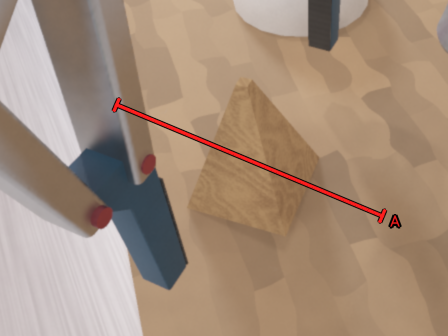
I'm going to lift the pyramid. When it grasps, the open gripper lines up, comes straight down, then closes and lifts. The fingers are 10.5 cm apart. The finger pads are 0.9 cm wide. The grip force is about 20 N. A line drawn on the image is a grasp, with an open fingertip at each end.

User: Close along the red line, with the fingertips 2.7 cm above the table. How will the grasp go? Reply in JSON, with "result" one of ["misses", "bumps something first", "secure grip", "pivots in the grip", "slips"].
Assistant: {"result": "secure grip"}
